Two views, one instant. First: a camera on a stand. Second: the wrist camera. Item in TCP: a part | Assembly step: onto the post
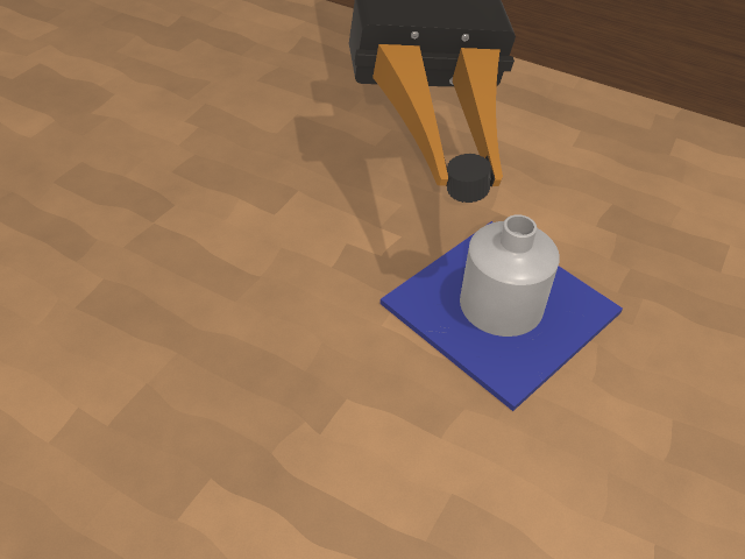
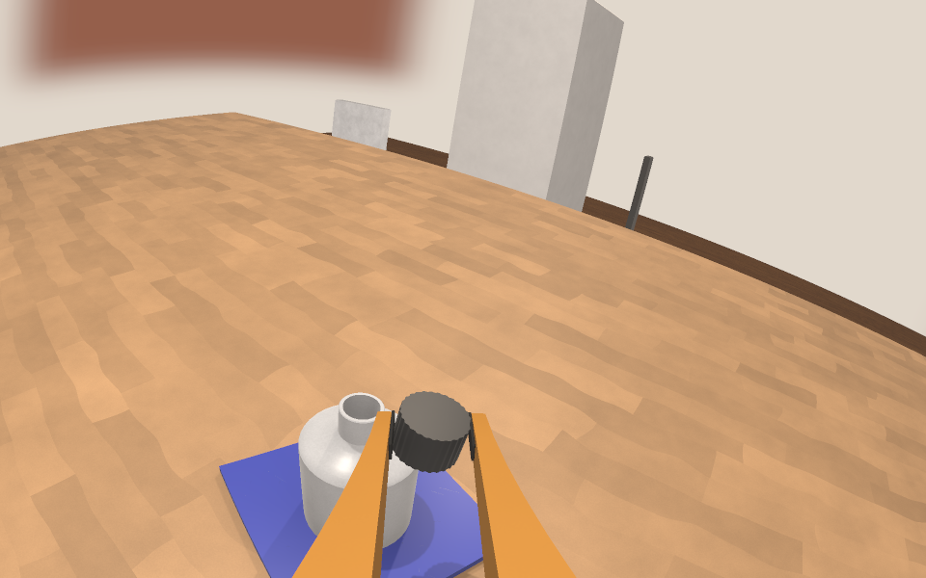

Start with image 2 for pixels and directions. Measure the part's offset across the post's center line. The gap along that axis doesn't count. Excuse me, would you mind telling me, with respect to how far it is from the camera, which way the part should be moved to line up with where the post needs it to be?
Farther from the camera

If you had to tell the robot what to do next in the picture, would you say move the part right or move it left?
I'd say move it left.

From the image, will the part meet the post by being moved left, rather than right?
Yes

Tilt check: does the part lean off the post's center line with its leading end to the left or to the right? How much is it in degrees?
7° left

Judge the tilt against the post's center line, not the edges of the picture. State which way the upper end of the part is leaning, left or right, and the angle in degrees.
Right, 7 degrees

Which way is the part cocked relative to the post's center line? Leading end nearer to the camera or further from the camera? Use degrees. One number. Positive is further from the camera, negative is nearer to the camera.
0
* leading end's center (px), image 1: [468, 188]
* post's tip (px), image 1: [520, 225]
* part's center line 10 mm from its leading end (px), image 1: [468, 175]
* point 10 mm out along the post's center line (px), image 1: [523, 212]
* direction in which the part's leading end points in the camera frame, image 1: [0.10, 0.66, 0.74]
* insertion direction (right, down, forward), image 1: [-0.03, 0.68, 0.73]
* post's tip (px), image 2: [361, 406]
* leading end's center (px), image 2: [424, 446]
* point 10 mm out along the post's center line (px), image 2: [362, 388]
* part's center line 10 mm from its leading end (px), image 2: [431, 427]
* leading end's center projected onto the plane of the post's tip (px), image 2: [422, 460]
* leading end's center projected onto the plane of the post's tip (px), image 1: [466, 198]

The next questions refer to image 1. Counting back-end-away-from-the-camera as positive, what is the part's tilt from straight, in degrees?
-3 degrees

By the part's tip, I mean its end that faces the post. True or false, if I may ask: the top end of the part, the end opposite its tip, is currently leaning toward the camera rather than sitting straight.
True
